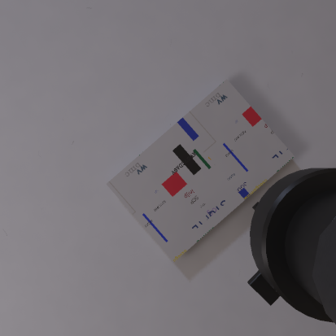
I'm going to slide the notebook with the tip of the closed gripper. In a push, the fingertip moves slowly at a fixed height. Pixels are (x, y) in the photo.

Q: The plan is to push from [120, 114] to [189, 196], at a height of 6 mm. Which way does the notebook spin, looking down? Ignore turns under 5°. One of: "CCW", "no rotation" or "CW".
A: CCW
